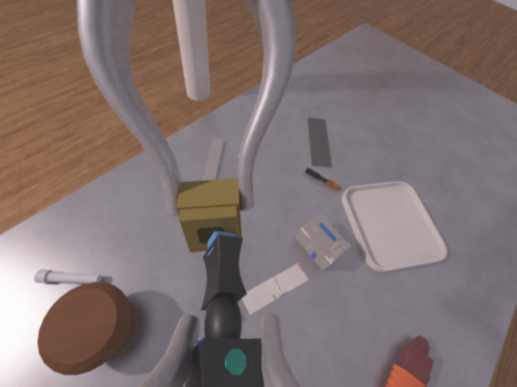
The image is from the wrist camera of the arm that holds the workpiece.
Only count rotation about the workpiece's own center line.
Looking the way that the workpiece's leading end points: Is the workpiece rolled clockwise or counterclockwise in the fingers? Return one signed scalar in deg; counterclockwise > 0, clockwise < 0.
-27
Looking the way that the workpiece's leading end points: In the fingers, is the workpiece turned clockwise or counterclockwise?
Clockwise
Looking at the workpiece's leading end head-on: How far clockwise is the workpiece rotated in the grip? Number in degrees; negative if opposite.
-27
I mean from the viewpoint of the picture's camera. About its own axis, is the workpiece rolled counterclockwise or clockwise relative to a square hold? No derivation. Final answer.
Clockwise
